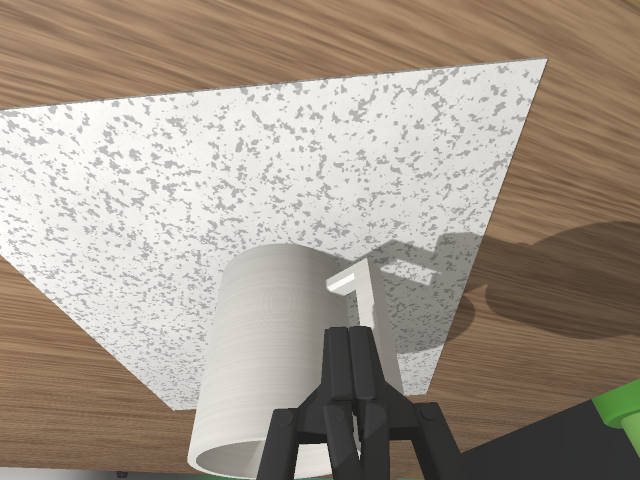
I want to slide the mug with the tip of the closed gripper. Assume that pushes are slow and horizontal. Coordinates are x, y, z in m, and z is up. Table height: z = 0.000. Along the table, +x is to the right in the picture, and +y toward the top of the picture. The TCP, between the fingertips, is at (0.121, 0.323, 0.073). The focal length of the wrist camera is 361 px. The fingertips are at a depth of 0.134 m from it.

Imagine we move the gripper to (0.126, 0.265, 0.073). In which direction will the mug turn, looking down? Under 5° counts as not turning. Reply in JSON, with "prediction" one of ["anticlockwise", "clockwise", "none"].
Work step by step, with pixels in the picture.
The push goes from (347, 337) to (350, 395).
In the picture, it goes mostly down.
The center of mass is at (289, 343). Projected to the push's height, it's at (288, 399).
The push's line passes right of the center of mass.
Pushing down, right of the center of mass, turns it clockwise.
Answer: {"prediction": "clockwise"}
